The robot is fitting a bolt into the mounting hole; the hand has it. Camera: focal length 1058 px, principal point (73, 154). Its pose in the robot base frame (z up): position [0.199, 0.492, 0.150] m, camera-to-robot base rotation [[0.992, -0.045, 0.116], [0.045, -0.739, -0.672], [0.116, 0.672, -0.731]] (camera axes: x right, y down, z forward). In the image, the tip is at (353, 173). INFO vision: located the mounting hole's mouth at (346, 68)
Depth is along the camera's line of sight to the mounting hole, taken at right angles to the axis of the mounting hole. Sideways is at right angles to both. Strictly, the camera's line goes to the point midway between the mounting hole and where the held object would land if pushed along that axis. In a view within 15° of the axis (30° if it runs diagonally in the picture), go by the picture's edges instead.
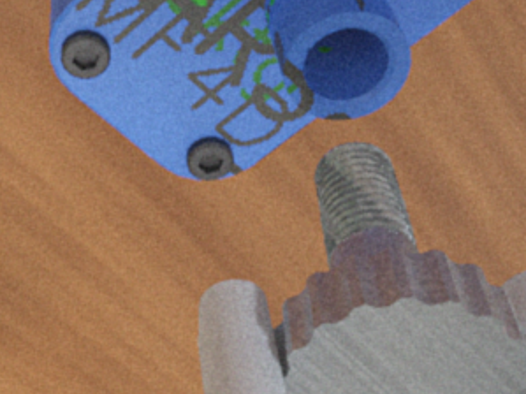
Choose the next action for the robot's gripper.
Tilt the bolt's tail end 3° right and 6° away from the camera, pivoting on its tip. Move the bolt 3.0 mm right and 6.1 mm toward the camera. Then slide it straight in.
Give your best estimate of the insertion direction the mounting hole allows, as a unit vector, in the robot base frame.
[0.13, -0.11, -0.99]
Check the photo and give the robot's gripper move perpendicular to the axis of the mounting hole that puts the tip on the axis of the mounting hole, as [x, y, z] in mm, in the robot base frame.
[0.0, 6.8, -0.8]
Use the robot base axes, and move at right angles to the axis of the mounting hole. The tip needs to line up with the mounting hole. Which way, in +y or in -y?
+y
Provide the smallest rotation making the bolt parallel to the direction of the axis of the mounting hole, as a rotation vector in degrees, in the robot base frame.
[4, 6, 0]
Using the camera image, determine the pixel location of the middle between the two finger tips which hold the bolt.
(374, 307)
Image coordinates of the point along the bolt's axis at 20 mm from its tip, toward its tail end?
(382, 300)
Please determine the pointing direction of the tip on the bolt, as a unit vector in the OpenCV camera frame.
[0.10, -0.52, 0.85]
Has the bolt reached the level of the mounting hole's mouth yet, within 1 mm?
no
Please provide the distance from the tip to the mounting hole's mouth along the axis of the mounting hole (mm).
9.2
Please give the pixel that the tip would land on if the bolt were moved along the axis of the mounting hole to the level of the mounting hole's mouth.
(335, 122)
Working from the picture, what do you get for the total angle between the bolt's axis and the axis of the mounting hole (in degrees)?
7
